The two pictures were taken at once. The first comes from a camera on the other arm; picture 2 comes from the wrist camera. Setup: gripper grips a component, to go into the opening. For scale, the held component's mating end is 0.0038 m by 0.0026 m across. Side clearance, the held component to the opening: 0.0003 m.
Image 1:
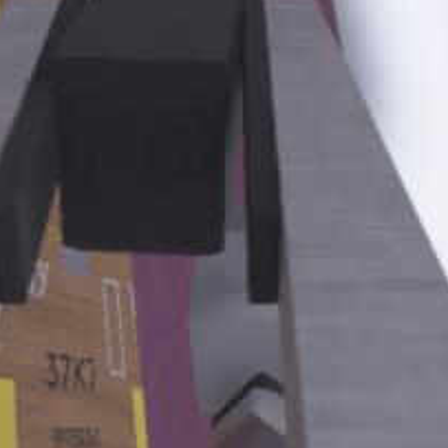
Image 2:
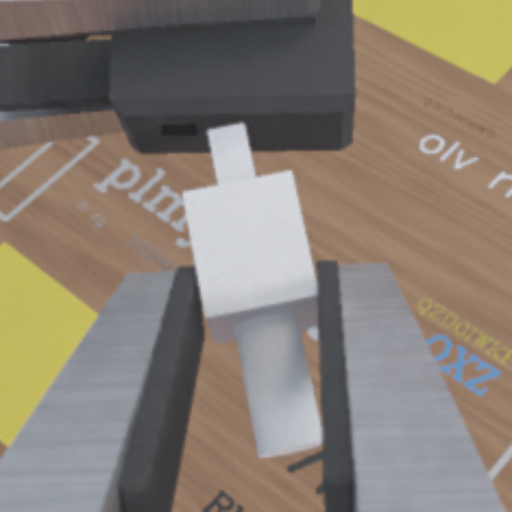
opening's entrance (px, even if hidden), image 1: (169, 223)
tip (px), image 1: (235, 219)
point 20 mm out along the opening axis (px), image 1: (172, 407)
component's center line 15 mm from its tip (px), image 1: (245, 332)
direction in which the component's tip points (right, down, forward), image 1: [-0.07, -0.86, -0.50]
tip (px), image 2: (226, 132)
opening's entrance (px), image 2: (177, 130)
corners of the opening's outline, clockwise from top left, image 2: (155, 124), (195, 124), (198, 135), (159, 136)
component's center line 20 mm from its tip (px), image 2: (263, 312)
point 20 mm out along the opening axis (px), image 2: (174, 307)
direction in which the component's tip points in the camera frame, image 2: [-0.21, -0.93, 0.31]
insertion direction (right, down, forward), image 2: [-0.02, -0.97, 0.26]
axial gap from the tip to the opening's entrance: 2.7 mm
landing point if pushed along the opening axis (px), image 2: (227, 108)
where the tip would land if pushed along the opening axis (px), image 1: (235, 193)
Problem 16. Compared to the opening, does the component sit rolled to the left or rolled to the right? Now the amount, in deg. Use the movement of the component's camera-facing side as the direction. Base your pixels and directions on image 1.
0 deg
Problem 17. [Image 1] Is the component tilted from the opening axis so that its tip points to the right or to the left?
left
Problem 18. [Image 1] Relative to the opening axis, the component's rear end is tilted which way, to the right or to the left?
right
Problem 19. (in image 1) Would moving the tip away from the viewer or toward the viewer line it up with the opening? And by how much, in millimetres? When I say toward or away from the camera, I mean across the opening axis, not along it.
5.4 mm toward
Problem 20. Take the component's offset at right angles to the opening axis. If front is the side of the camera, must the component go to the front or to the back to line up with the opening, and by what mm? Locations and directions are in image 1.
To the front, 5.4 mm.
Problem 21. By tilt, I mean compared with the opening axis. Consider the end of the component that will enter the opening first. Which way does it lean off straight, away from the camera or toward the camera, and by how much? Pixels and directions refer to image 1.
Toward the camera, 11°
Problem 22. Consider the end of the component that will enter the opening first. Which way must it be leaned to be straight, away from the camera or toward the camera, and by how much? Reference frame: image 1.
Away from the camera, 11°
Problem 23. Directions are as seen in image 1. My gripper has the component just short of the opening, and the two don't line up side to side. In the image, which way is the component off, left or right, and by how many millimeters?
Right, 6.1 mm
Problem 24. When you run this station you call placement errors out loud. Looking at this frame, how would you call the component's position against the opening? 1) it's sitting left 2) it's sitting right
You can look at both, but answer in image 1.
2
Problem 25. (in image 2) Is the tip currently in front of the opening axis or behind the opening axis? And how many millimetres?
6.2 mm in front
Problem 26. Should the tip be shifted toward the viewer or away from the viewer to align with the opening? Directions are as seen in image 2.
away
